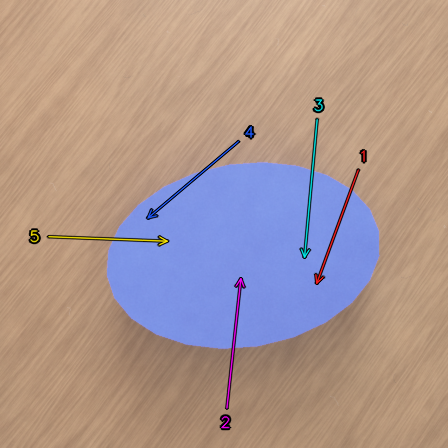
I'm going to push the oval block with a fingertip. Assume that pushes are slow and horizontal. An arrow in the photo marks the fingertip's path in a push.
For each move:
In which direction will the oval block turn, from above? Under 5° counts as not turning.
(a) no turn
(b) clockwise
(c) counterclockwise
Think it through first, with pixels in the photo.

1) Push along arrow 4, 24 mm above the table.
Center of mass: [242, 255]
Path: [238, 141] to [148, 217]
Looking along the push, its line passes 42 mm right of the center of mass.
Pushing on the right turns it counterclockwise.
Answer: c
